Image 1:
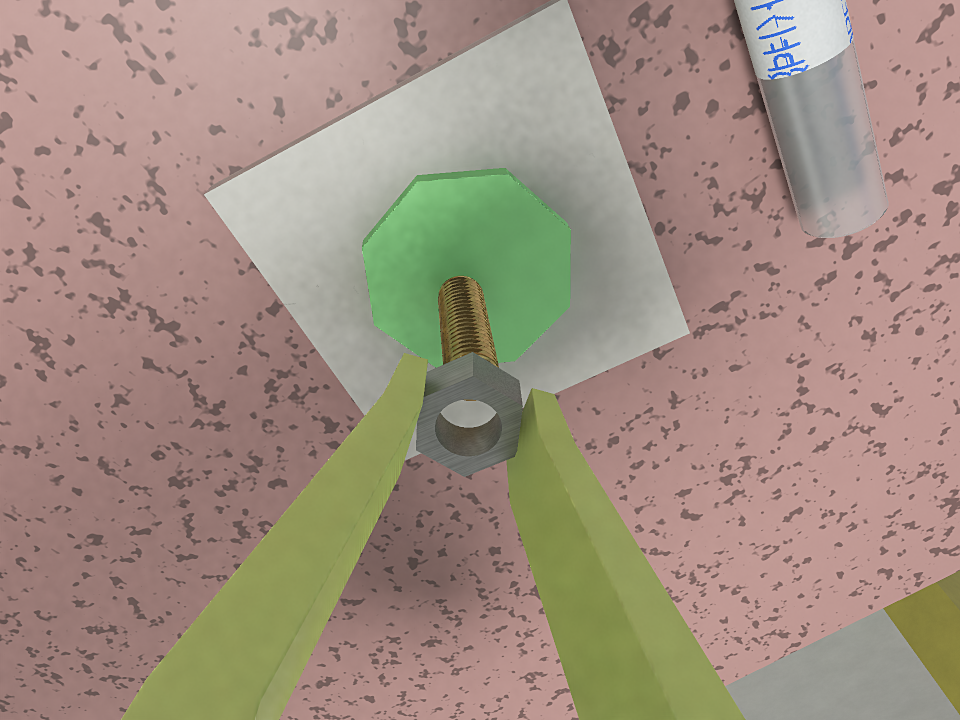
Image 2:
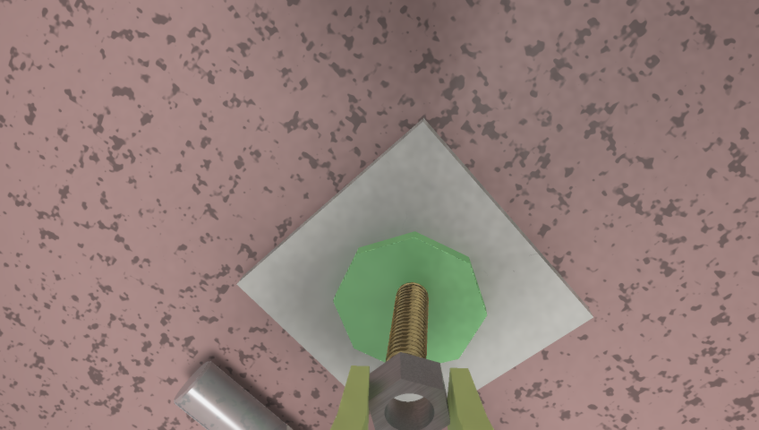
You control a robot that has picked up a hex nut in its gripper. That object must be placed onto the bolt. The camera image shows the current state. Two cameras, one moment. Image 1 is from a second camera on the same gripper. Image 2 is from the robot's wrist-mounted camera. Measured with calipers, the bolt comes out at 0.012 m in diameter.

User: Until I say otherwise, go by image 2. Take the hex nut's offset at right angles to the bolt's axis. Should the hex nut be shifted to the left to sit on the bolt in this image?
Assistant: Yes

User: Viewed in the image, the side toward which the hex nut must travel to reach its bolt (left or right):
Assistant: Left

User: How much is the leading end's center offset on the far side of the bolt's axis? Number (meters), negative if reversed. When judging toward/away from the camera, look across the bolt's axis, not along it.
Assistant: -0.0010

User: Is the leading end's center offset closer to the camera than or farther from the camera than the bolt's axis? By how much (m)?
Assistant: closer, 0.0010 m

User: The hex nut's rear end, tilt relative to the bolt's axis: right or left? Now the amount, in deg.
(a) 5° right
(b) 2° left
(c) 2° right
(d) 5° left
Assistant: a

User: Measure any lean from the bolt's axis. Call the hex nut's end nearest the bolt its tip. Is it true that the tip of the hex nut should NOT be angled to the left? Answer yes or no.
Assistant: yes

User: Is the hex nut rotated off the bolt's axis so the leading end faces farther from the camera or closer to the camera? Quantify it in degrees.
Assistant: closer, 2°
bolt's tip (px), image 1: (472, 379)
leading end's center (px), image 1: (468, 401)
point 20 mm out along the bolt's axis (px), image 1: (481, 437)
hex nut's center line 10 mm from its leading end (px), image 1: (468, 427)
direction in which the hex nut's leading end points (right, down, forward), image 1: [-0.01, -0.45, 0.89]
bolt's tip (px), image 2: (405, 368)
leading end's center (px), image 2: (408, 383)
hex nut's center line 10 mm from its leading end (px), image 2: (409, 412)
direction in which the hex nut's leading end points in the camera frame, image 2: [0.01, -0.39, 0.92]
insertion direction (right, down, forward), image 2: [0.10, -0.34, 0.93]
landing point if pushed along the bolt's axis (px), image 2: (409, 366)
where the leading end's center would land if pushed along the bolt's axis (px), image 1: (466, 381)
